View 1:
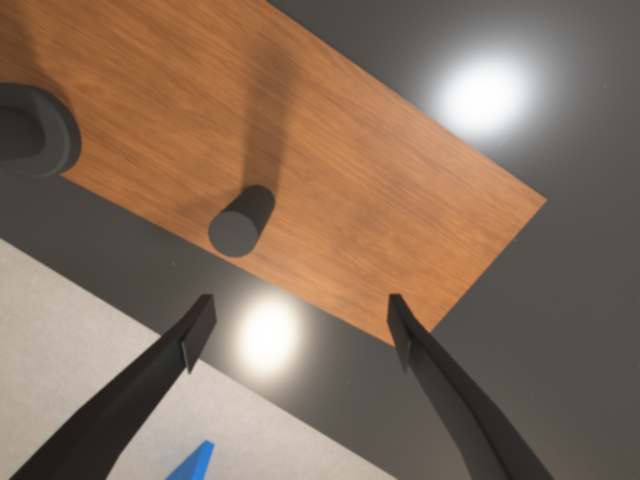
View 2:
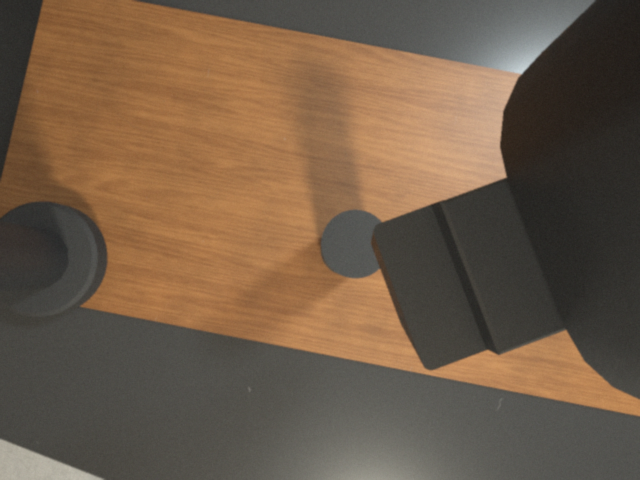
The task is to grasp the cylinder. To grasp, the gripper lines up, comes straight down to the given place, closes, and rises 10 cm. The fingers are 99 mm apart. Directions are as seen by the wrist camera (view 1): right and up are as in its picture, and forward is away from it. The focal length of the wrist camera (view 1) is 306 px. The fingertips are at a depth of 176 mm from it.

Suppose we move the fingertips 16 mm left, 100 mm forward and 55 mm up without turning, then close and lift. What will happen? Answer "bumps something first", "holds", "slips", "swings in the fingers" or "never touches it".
bumps something first

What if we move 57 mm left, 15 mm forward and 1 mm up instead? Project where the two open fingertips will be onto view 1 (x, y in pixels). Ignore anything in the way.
[132, 300] and [290, 300]

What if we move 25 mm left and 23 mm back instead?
[149, 318] and [348, 317]
